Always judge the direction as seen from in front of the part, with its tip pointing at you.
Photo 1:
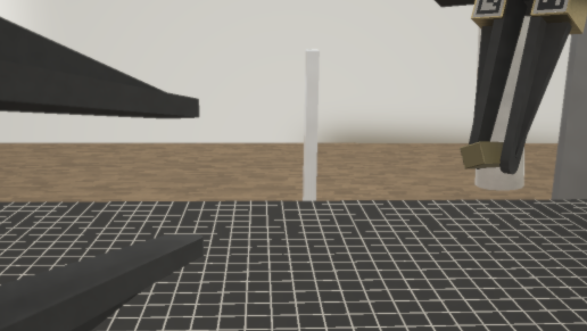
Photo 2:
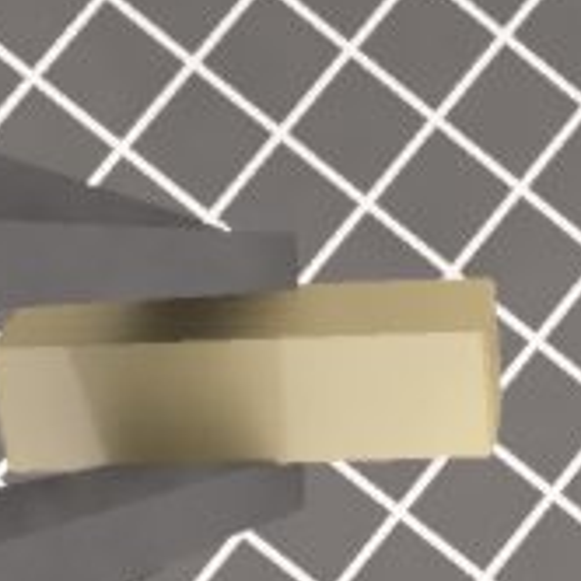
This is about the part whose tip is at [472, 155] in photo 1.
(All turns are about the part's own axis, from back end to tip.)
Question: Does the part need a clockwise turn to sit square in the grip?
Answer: Yes
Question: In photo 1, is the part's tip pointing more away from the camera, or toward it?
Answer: Toward
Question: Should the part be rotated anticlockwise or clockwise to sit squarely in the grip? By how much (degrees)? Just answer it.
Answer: Clockwise, 22 degrees
